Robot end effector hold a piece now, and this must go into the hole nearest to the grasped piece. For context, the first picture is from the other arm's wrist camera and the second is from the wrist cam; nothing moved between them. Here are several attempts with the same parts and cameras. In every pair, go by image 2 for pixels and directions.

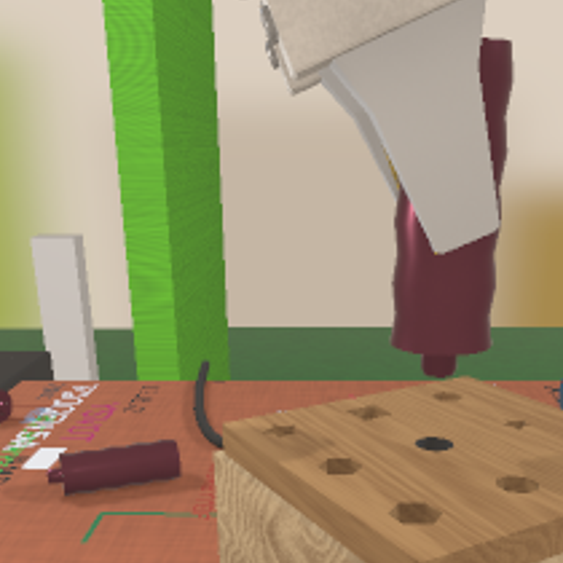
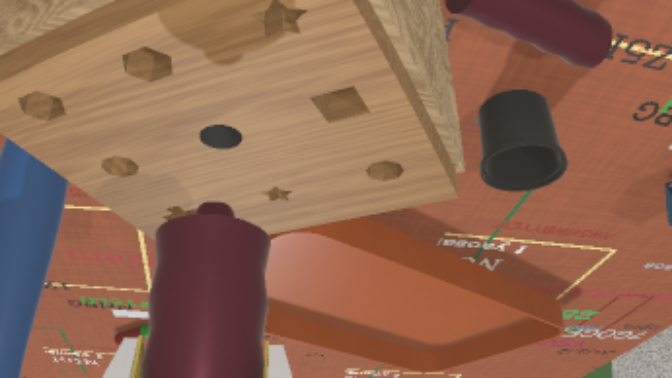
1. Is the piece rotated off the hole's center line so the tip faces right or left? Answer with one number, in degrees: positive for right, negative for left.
0.0
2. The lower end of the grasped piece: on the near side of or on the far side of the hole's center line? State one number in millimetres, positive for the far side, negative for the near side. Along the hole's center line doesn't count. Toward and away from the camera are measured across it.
0
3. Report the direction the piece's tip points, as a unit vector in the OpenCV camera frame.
[0.05, -0.92, 0.38]

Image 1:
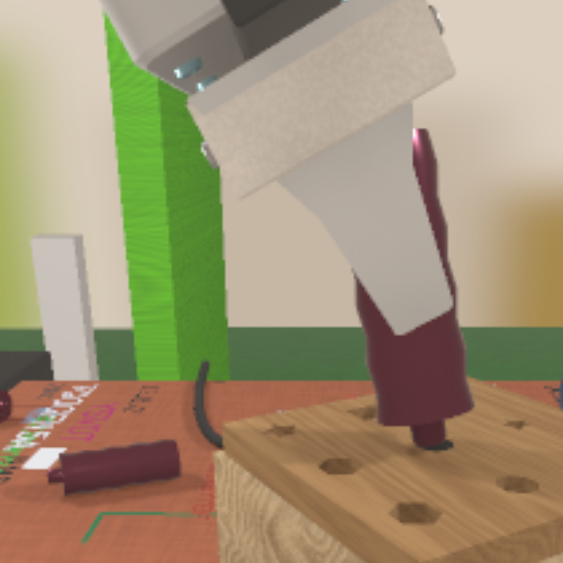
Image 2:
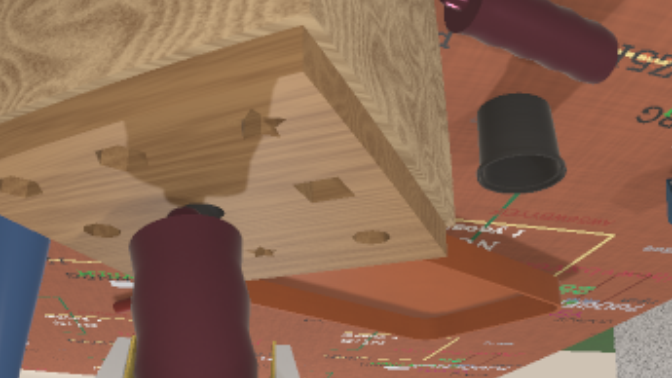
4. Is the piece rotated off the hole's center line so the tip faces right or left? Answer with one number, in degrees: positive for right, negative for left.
-7.8
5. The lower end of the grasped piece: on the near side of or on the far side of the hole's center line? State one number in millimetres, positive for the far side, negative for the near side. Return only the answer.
-1
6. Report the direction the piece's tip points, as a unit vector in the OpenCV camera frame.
[-0.10, -0.88, 0.47]
